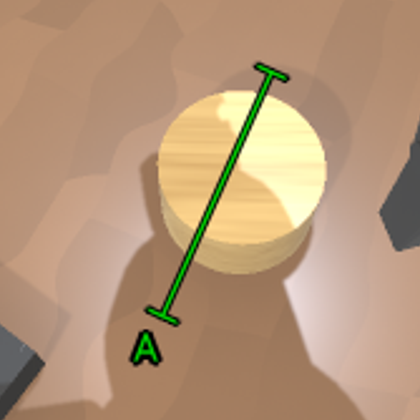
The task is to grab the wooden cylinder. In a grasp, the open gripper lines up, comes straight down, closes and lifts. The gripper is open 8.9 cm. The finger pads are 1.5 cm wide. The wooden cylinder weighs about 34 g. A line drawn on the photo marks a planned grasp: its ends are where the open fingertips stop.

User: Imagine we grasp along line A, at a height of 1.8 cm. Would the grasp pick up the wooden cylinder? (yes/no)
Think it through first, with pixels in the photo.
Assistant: Open fingertips: (162, 316) and (271, 72)
Way in: clear.
The fingers overlap it by 1.0 cm from their tips.
Width at the pads: 5.0 cm
Once gripped, the pads press on it head-on.
Weight: about 34 g
Center of mass: (239, 182), 0.4 cm horizontally from the middle of where it's gripped
The pads can hold that.
Answer: yes
